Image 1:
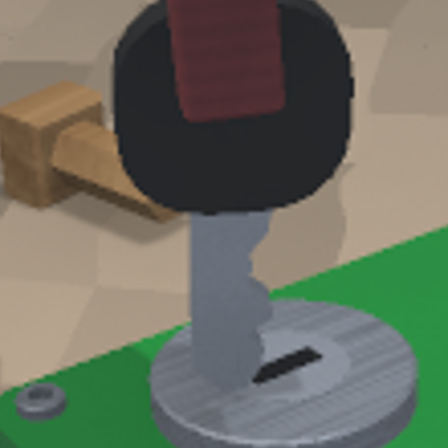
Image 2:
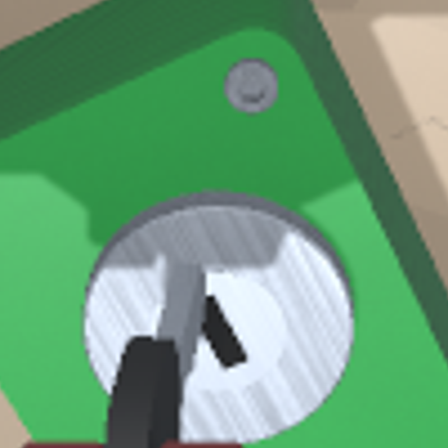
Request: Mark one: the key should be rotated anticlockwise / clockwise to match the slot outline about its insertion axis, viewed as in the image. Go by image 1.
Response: anticlockwise
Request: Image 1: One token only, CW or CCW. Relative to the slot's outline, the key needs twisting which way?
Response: CCW
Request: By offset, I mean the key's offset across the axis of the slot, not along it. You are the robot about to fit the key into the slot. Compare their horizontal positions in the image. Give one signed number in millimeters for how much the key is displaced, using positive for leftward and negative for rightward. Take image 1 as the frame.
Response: +5.6 mm
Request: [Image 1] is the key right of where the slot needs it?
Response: no
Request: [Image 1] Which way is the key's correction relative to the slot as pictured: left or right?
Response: Right
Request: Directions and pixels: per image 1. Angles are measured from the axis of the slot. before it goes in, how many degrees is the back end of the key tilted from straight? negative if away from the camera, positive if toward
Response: +6°
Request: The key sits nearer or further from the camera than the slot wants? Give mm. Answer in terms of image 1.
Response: Nearer, 3.3 mm.
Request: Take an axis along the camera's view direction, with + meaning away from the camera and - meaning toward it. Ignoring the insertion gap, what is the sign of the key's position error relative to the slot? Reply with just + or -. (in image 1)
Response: -
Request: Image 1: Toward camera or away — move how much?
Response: 3.3 mm away from the camera.
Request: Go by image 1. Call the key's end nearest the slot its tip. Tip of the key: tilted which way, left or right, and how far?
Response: 3° to the left
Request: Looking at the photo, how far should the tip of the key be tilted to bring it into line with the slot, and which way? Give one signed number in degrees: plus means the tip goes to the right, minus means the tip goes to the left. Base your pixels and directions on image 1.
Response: 3°
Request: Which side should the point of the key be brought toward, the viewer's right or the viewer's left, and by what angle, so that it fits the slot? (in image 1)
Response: The viewer's right, 3°
